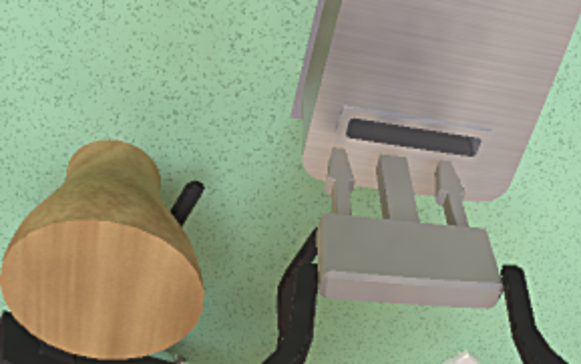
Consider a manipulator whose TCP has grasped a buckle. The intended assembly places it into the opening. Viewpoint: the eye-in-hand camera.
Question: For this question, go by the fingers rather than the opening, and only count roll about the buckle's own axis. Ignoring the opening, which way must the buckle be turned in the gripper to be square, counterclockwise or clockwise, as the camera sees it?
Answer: It must be turned counterclockwise in the gripper.
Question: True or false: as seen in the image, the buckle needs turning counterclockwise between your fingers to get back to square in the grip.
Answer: True
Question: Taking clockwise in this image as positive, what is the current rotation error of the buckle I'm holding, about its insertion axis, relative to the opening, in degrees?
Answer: -2°
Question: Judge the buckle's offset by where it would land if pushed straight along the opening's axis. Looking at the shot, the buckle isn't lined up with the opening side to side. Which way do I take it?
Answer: Right
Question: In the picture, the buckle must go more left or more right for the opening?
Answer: More right
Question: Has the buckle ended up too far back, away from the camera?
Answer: Yes
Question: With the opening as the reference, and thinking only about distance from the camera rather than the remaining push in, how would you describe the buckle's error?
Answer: Further from the camera than the target
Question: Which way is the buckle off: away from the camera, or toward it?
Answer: away
